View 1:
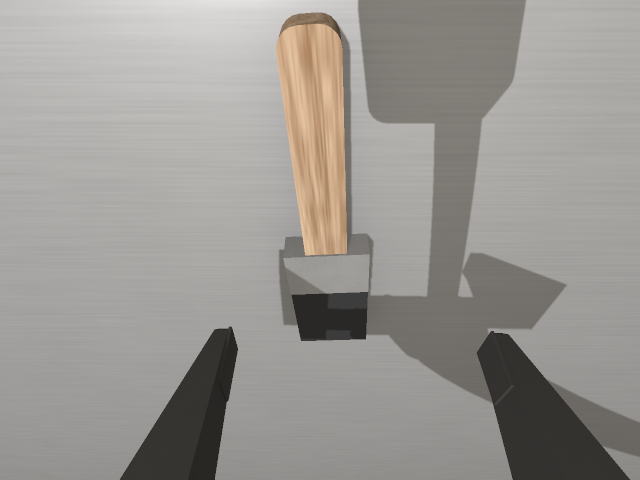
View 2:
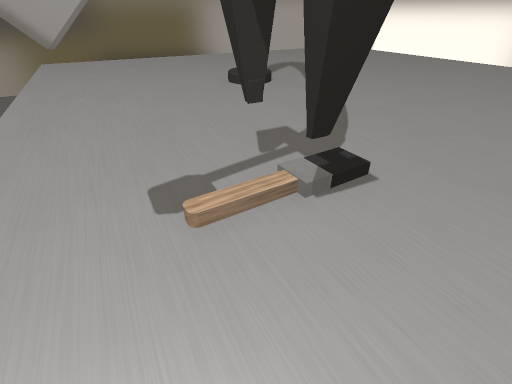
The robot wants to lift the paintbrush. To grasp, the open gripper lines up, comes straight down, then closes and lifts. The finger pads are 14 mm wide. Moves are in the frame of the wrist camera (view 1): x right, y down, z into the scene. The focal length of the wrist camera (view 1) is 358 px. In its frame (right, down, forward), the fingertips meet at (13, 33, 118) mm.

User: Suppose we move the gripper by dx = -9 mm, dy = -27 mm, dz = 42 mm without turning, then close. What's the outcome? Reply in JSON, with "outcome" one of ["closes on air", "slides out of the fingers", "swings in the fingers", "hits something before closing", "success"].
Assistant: {"outcome": "success"}

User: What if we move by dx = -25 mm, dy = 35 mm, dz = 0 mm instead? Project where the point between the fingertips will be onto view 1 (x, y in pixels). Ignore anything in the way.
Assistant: (283, 446)

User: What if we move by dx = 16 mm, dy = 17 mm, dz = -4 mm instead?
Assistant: (410, 396)

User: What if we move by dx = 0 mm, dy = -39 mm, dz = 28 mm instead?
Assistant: (352, 224)

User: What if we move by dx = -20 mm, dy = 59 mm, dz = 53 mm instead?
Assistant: (306, 432)

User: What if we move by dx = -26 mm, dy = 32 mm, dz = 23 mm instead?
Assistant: (287, 405)

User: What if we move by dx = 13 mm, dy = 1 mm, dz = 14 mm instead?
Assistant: (390, 333)

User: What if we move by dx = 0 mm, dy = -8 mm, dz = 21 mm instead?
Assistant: (353, 305)

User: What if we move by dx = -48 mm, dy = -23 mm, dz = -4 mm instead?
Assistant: (210, 271)
